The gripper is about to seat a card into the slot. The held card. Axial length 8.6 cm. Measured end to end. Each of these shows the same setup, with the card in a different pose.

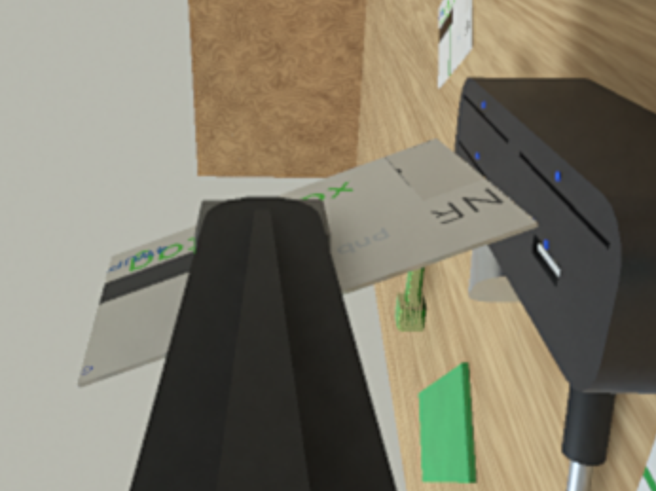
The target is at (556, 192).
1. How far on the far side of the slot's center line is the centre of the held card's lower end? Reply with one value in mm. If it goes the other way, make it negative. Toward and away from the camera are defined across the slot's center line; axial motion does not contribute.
-2
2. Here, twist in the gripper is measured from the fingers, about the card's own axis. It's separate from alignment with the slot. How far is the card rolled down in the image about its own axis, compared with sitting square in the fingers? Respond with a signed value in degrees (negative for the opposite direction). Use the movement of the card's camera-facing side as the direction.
-1.5
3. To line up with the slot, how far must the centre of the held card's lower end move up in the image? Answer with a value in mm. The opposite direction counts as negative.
-3
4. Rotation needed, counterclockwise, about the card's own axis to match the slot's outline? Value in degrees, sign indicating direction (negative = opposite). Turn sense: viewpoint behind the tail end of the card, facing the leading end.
1.0
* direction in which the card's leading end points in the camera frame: [0.94, -0.34, -0.06]

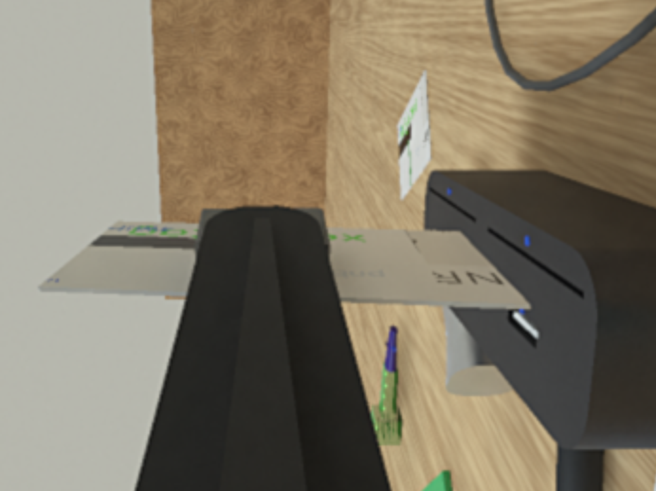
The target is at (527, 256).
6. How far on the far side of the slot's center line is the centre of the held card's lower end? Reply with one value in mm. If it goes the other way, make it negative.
-6
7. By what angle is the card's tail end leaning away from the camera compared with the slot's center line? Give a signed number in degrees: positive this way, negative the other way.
2.5
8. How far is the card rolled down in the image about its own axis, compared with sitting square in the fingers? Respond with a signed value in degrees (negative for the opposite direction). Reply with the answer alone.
-11.3
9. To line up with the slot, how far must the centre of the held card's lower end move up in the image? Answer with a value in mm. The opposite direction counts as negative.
1
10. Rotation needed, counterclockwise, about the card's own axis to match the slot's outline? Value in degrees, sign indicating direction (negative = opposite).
0.5
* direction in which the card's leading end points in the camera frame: [1.00, 0.03, -0.06]

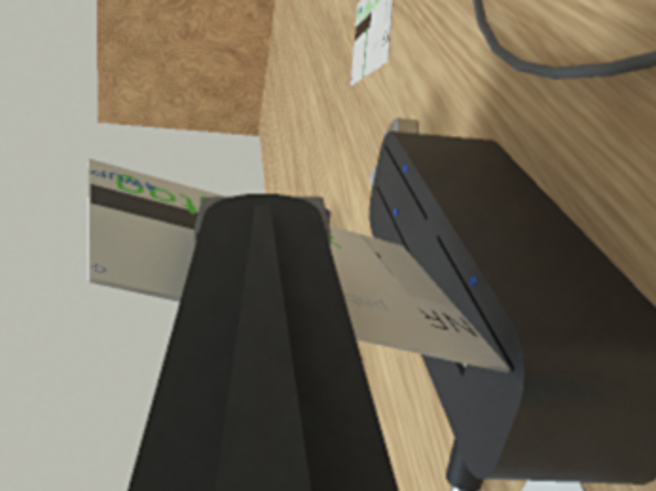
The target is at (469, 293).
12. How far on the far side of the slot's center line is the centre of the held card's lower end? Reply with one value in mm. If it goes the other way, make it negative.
2
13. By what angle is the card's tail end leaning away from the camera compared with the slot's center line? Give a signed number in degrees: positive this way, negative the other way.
-15.7
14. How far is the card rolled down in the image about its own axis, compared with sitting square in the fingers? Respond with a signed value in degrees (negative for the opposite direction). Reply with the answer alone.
2.7
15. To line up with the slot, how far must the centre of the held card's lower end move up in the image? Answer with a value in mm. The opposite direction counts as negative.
2
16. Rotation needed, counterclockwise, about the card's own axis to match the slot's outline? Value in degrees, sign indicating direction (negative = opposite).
-4.4
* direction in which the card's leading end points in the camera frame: [0.91, 0.24, 0.35]
